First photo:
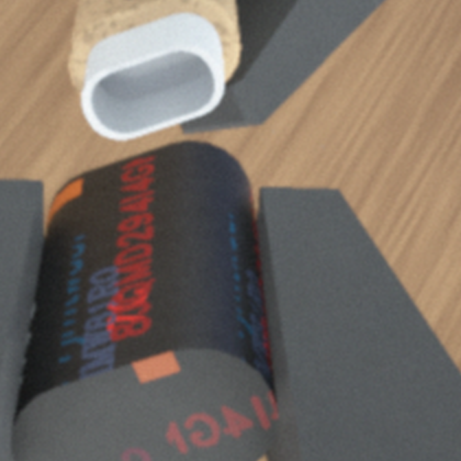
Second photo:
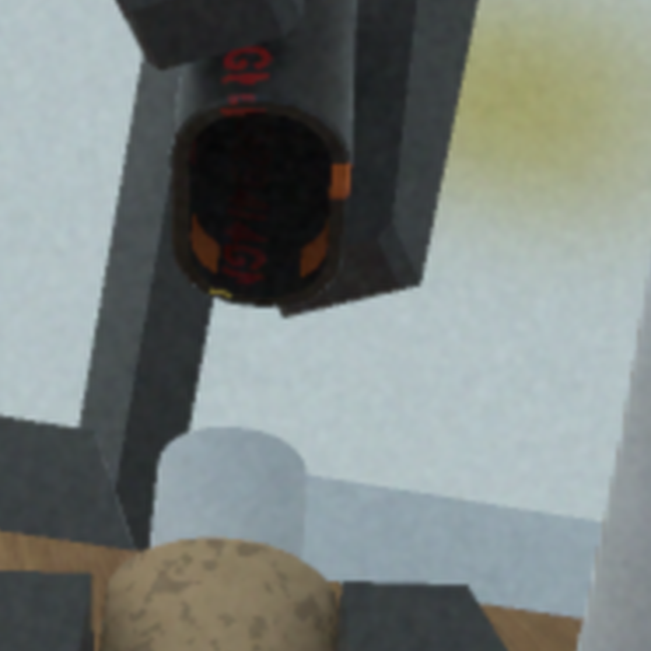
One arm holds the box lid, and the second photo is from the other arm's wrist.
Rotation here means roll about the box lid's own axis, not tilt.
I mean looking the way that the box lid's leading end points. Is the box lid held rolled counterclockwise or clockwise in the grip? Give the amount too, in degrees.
22.4° counterclockwise
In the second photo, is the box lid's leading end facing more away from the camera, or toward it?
toward
